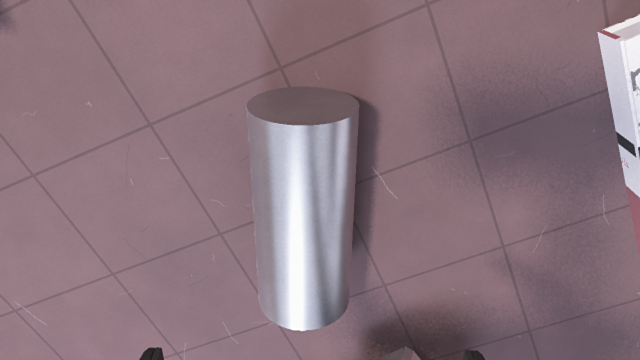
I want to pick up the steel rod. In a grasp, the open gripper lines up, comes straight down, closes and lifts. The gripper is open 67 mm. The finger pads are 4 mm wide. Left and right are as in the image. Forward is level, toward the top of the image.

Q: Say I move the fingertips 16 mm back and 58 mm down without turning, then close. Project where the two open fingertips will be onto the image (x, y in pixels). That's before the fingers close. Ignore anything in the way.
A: (216, 252) and (411, 254)

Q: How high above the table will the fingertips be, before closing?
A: 41 mm

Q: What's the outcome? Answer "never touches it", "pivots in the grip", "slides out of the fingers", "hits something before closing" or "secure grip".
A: never touches it

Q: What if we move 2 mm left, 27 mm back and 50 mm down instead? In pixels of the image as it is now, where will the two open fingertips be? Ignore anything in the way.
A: (211, 294) and (409, 296)

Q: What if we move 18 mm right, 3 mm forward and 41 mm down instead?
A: (260, 235) and (489, 237)

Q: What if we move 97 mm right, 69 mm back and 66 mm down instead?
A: (472, 343) and (635, 345)

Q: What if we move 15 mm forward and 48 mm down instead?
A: (200, 187) and (428, 190)

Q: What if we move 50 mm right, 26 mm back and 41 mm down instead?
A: (367, 308) and (574, 310)

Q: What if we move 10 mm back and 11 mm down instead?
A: (181, 345) and (446, 347)
